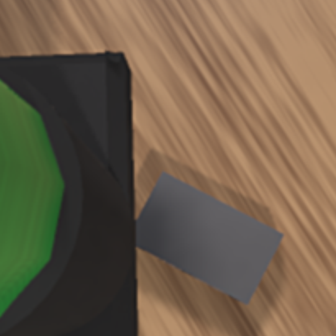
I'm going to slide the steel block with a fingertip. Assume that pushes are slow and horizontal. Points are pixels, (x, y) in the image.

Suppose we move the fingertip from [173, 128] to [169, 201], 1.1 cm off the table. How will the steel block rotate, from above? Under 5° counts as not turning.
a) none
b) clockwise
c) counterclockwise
c
